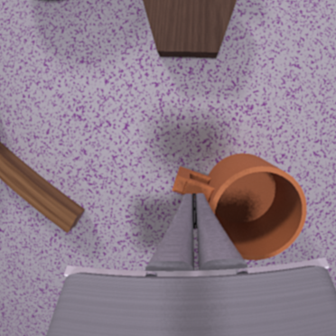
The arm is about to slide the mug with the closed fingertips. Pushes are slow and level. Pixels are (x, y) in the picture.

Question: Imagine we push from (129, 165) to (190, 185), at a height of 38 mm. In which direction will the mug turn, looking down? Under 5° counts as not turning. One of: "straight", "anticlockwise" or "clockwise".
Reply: straight
